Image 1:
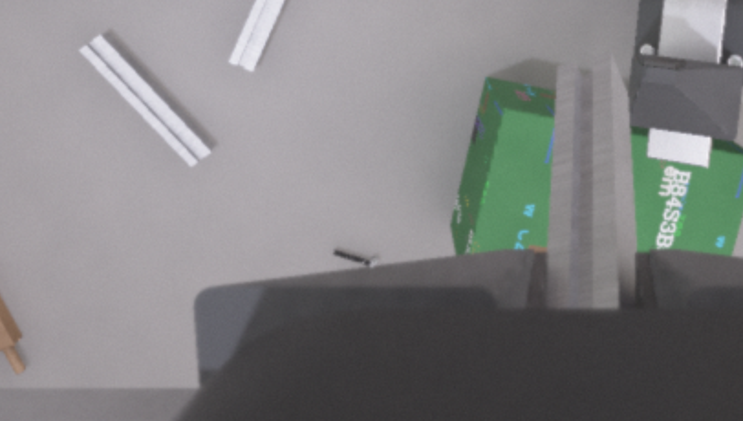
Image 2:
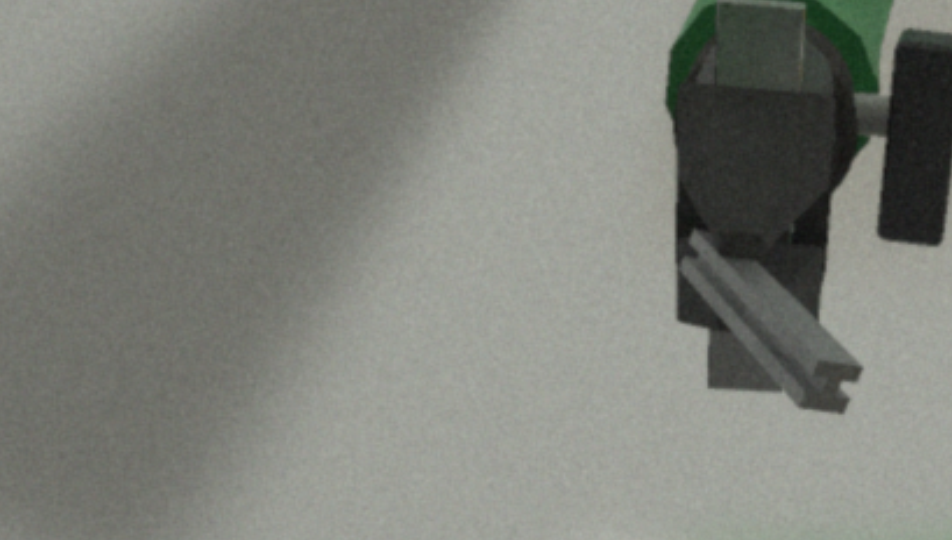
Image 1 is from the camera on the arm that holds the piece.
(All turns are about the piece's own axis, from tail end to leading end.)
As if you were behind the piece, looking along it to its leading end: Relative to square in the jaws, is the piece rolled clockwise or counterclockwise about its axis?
counterclockwise

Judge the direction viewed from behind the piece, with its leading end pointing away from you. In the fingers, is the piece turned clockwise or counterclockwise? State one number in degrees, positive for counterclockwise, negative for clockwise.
+19

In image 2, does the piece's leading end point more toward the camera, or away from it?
toward
